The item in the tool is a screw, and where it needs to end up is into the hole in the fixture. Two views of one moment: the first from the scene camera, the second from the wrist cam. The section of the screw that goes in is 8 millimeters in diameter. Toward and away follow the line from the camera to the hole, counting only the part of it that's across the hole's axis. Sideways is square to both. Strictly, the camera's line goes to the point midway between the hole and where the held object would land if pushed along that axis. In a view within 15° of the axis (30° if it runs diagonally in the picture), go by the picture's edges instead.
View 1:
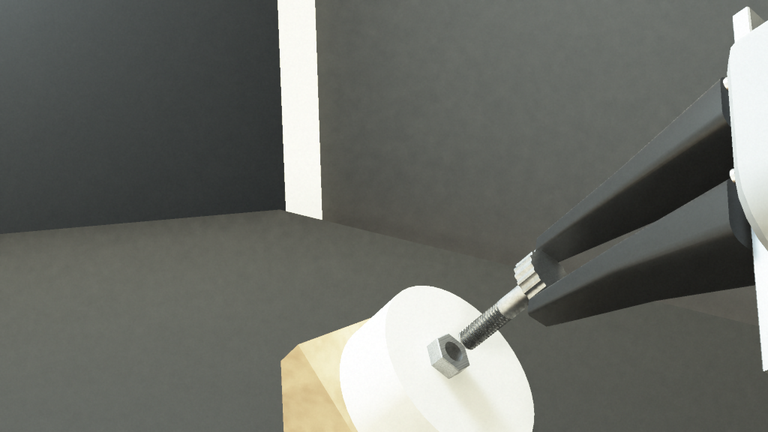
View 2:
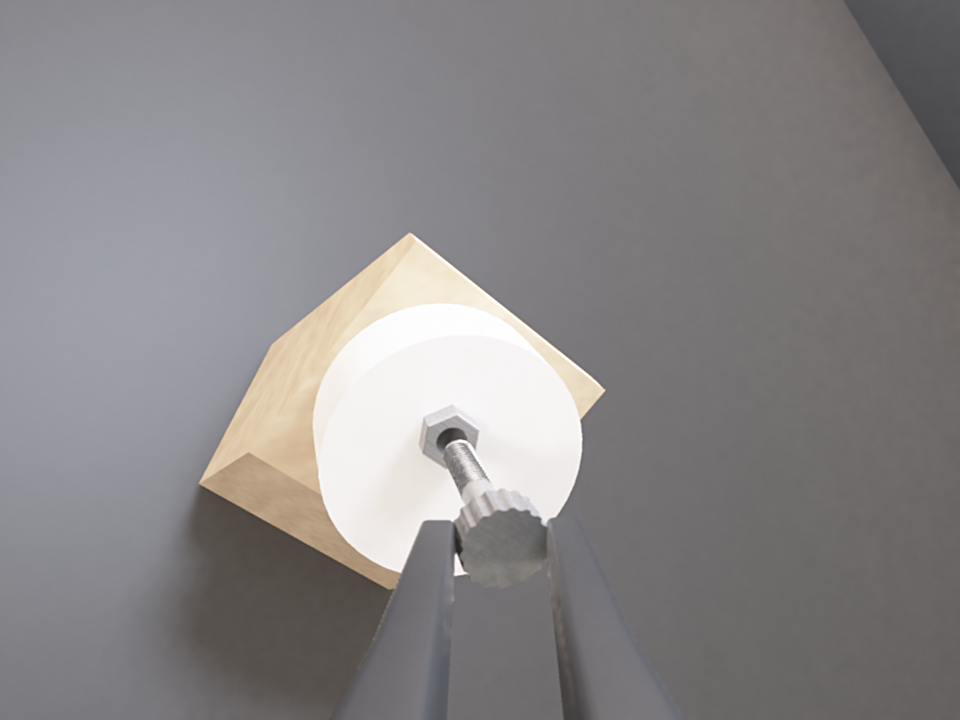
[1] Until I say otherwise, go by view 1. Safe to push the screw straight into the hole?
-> Yes. It's lined up and straight, so slide it straight in.
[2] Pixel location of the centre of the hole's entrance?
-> (453, 351)
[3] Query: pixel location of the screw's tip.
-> (466, 341)
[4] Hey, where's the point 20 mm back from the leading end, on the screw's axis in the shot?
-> (503, 311)
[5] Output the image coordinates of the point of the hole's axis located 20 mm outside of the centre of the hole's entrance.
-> (490, 322)
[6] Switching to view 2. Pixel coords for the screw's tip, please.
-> (457, 453)
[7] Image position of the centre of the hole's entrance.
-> (451, 441)
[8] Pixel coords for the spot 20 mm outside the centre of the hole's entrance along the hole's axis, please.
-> (469, 477)
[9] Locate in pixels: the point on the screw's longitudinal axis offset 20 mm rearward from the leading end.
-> (477, 492)
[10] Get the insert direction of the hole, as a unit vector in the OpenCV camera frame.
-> [-0.25, -0.33, 0.91]
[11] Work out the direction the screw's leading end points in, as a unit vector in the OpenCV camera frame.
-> [-0.25, -0.33, 0.91]
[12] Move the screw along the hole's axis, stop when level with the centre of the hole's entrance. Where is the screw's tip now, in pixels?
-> (451, 441)
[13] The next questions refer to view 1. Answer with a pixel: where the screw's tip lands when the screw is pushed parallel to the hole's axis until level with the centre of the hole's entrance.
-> (453, 351)
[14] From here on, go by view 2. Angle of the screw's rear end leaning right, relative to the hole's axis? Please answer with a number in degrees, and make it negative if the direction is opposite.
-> 0
